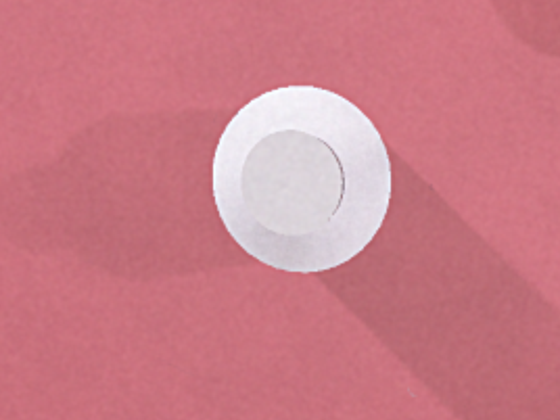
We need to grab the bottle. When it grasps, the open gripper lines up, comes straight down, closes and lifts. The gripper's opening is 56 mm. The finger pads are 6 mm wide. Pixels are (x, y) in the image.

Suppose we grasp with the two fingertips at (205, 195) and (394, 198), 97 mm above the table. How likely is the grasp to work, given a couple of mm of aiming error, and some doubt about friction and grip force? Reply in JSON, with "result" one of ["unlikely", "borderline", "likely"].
{"result": "borderline"}
